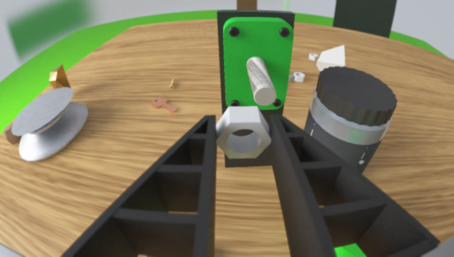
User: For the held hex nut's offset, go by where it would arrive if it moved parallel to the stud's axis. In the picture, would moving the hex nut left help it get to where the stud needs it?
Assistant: No
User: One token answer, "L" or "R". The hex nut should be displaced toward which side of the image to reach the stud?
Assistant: R
